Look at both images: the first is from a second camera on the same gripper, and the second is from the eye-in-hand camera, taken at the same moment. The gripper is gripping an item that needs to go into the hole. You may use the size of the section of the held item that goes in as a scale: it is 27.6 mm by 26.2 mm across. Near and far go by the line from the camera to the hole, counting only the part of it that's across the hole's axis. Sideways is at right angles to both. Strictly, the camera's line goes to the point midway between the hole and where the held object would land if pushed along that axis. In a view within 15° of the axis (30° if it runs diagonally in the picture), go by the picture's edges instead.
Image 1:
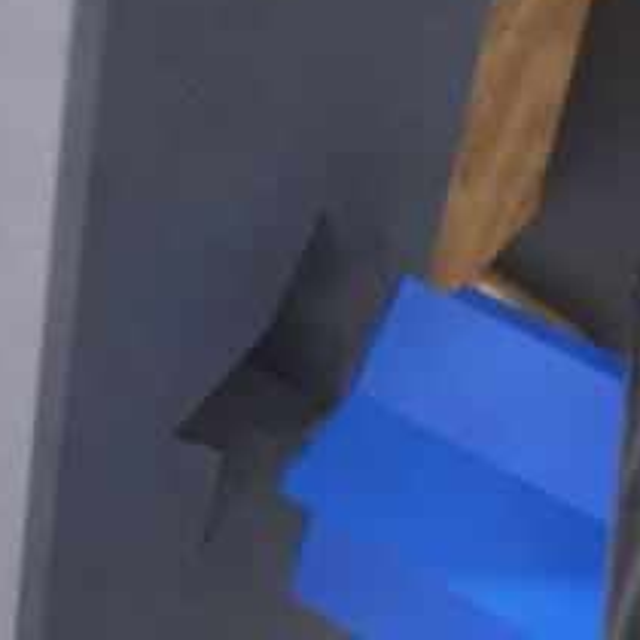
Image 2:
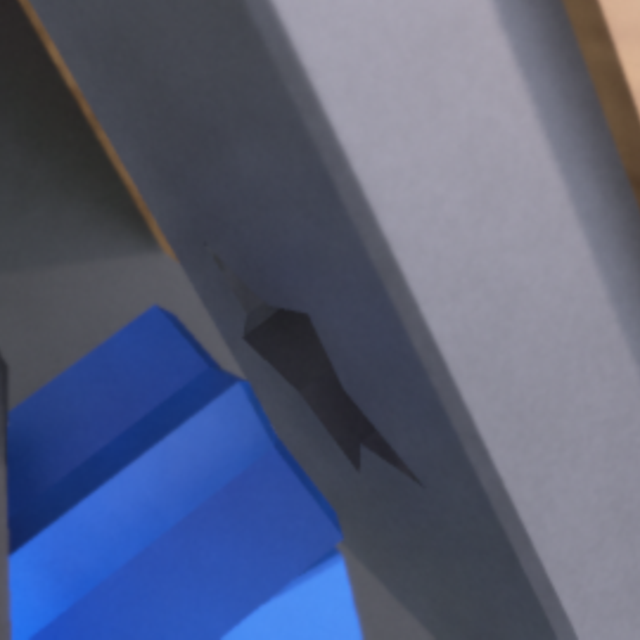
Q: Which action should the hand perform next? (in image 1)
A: It's lined up and straight, so guide it straight in.
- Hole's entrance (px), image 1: (294, 363)
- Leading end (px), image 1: (363, 409)
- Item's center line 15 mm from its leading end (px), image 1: (522, 493)
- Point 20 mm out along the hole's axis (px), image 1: (498, 472)
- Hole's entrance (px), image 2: (301, 368)
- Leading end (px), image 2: (250, 416)
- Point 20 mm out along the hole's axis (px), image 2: (150, 485)
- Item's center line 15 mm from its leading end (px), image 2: (133, 505)
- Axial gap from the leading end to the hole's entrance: 7.6 mm
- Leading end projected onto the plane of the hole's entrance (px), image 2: (306, 372)
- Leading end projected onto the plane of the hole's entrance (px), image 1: (288, 368)
